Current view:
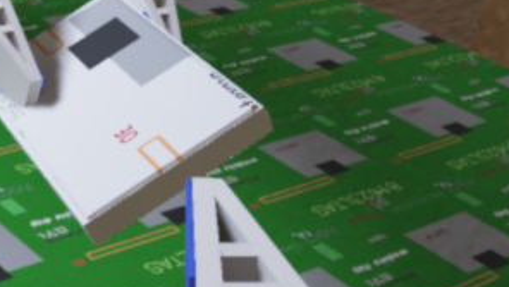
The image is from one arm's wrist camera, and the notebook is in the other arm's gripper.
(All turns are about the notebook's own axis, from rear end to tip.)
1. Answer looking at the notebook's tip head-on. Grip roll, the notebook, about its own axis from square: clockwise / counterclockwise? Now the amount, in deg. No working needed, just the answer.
counterclockwise, 28°
